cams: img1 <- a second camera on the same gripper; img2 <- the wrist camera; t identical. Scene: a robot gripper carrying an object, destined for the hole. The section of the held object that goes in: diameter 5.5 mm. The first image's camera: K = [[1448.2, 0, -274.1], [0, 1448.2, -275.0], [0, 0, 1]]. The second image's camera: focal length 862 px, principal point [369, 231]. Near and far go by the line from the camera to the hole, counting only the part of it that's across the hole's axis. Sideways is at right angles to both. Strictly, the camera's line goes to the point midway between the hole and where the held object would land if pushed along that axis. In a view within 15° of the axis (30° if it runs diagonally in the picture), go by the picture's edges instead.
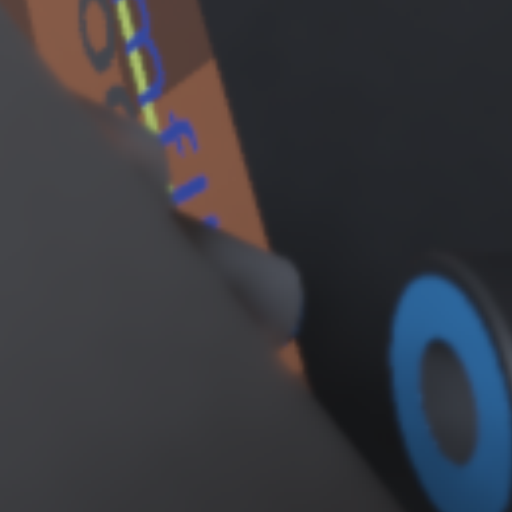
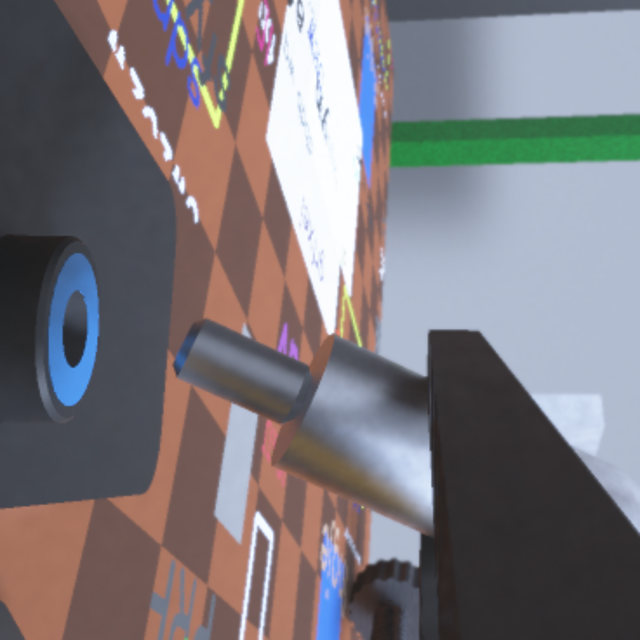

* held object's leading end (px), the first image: [280, 314]
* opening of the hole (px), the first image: [448, 400]
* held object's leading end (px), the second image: [183, 343]
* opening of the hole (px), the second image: [75, 328]
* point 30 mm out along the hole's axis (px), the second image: [457, 335]
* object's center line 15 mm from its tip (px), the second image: [344, 417]
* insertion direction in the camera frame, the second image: [-1.00, -0.02, -0.01]
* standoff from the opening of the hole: 8 mm
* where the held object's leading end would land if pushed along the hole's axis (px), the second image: [90, 342]
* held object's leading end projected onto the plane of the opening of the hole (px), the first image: [422, 316]

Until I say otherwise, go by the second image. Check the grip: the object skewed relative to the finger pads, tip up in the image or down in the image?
up

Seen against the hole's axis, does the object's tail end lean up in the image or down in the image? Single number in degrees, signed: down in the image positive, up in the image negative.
24

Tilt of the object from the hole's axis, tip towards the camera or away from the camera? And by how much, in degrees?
10° towards

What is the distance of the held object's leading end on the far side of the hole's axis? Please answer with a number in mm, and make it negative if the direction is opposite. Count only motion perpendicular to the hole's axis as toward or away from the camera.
4

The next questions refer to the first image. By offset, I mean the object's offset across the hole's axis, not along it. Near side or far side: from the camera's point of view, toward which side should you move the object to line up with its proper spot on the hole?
Near side

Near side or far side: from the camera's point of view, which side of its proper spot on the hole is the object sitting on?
Far side

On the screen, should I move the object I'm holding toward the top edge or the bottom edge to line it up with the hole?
bottom

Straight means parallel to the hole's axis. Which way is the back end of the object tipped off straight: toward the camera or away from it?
The back end is tipped toward the camera.

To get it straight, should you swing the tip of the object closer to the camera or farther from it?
closer
